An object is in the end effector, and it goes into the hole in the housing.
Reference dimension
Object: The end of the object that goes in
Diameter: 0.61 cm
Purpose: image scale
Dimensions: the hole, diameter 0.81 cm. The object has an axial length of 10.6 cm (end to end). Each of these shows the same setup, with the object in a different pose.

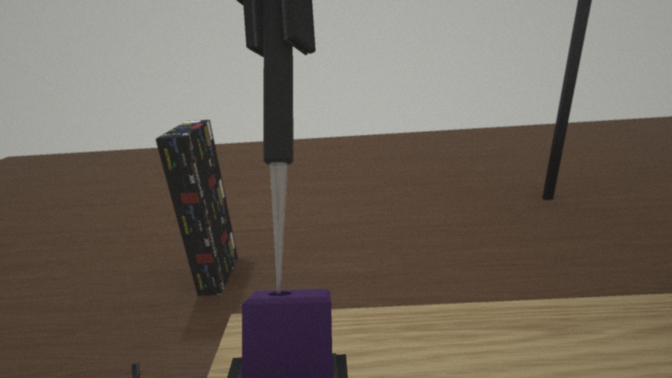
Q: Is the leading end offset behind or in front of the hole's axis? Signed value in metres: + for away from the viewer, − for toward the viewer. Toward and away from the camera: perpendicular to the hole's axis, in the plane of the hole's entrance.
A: -0.0004

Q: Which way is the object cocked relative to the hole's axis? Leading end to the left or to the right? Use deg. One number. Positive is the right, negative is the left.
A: 0

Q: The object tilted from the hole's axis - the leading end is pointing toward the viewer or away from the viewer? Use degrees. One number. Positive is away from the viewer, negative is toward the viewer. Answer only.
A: 0
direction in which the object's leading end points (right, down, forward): [0.02, 1.00, -0.10]

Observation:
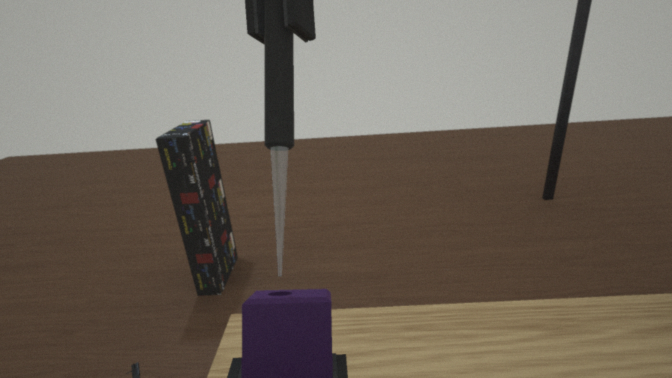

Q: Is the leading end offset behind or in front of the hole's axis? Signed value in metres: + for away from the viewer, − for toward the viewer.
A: 0.0000

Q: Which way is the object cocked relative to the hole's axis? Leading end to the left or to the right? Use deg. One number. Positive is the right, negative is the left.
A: 0

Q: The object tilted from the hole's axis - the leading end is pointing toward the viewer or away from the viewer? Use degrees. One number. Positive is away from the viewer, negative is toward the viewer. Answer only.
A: 0
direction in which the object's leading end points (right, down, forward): [0.02, 0.99, -0.10]

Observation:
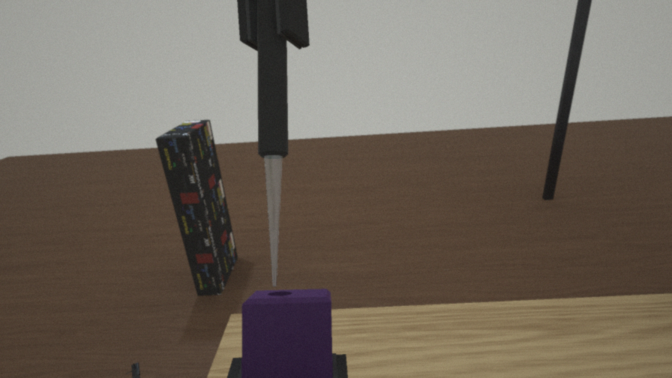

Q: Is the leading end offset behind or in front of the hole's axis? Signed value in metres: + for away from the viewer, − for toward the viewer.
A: -0.0005

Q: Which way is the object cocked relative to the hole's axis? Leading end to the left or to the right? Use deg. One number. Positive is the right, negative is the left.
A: 0

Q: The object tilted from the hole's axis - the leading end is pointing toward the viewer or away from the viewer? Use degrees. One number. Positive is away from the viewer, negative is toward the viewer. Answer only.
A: 0
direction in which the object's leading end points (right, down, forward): [0.03, 0.99, -0.10]

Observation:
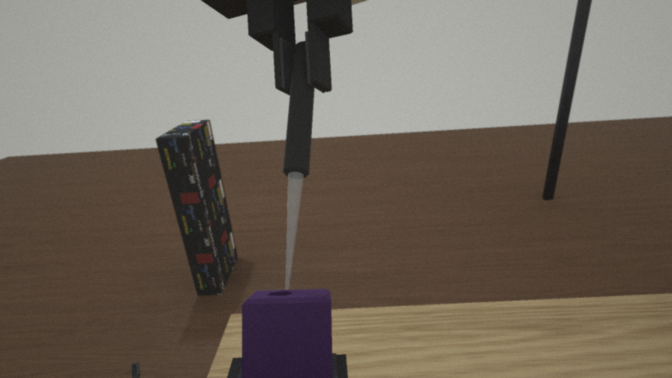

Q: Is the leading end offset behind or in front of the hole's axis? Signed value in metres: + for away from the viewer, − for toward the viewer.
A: 0.0047

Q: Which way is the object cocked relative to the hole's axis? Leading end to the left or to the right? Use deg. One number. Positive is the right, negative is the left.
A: -5

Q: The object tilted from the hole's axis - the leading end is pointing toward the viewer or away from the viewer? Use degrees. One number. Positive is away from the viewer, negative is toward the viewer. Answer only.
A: -15
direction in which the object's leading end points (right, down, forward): [-0.03, 0.93, -0.36]

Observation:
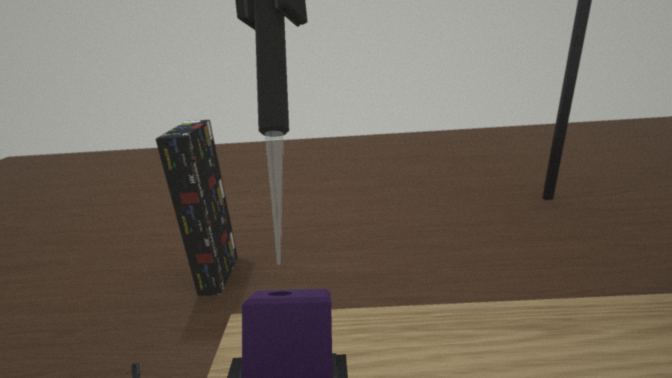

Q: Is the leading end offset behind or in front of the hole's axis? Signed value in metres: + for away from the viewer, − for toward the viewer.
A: -0.0046

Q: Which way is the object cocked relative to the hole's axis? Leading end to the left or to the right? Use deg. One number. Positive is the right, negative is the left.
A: 2

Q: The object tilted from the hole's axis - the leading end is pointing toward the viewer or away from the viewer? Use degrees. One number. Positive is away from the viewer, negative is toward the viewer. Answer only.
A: -1
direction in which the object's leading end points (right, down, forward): [0.06, 0.99, -0.12]

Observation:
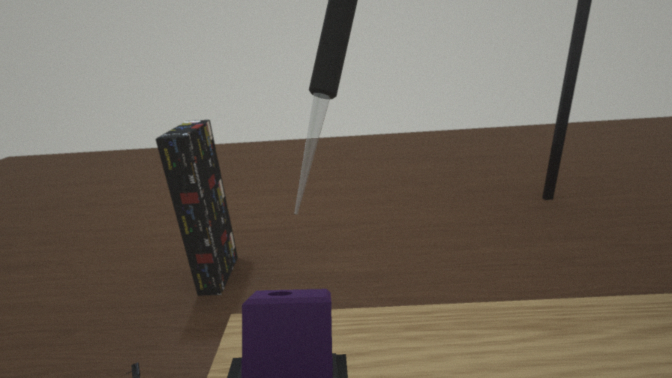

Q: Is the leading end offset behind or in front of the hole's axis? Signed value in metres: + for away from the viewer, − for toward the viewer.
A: 0.0061

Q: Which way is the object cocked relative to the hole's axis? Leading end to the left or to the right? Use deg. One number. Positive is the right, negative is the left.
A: -13

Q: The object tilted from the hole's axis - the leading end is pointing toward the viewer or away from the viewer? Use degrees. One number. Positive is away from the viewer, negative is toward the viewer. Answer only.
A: 8
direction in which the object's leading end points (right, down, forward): [-0.22, 0.98, 0.00]

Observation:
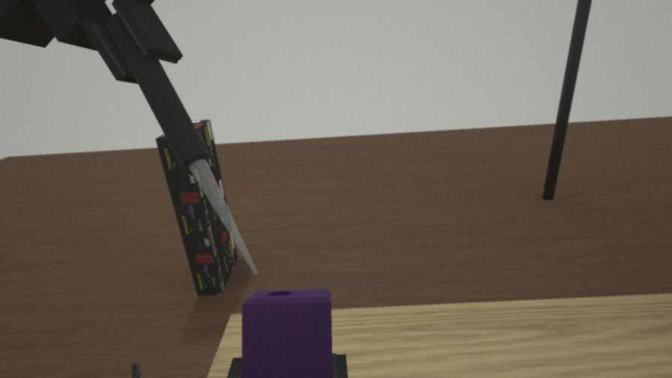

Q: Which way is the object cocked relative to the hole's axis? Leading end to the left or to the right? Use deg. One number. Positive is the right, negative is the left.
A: 28

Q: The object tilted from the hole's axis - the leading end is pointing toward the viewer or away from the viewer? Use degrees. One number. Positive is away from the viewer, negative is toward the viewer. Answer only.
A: -8
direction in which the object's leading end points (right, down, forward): [0.50, 0.86, -0.13]

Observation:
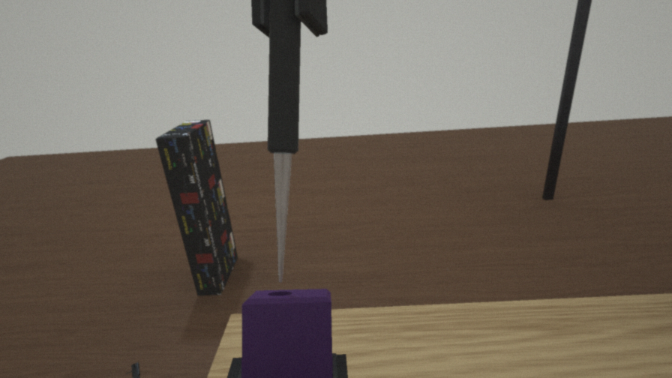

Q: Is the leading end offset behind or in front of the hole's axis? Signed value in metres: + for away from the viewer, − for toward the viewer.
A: 0.0018

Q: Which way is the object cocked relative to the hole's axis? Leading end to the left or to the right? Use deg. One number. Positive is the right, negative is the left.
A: -1

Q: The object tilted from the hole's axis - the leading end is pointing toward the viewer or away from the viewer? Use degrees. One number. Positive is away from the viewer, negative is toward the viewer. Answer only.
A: 8
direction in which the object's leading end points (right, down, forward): [-0.02, 1.00, 0.03]
